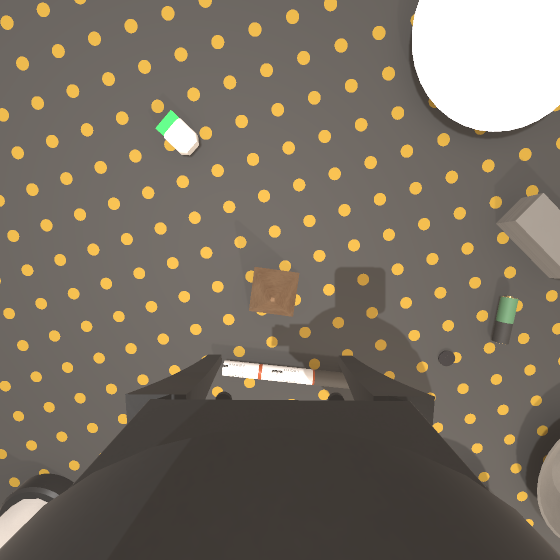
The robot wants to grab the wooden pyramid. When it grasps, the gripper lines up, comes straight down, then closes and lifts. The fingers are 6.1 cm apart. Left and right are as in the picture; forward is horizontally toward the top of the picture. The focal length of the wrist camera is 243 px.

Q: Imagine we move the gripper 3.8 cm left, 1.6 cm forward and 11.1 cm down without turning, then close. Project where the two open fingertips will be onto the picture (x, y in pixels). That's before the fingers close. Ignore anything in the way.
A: (210, 293) and (273, 294)

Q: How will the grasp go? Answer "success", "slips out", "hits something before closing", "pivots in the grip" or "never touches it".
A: hits something before closing

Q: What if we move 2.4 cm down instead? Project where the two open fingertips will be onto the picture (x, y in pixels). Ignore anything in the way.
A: (232, 341) and (329, 342)

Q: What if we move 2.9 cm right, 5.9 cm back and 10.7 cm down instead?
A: (279, 369) and (341, 369)

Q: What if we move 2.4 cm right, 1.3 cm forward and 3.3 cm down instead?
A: (269, 317) and (363, 318)

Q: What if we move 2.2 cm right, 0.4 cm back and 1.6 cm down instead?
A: (265, 352) and (368, 353)

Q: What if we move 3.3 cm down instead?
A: (233, 337) and (326, 337)

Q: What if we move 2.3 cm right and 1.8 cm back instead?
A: (265, 391) and (380, 392)

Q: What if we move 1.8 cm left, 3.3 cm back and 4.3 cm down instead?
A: (212, 377) and (297, 377)

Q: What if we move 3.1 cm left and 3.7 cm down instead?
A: (189, 334) and (279, 335)
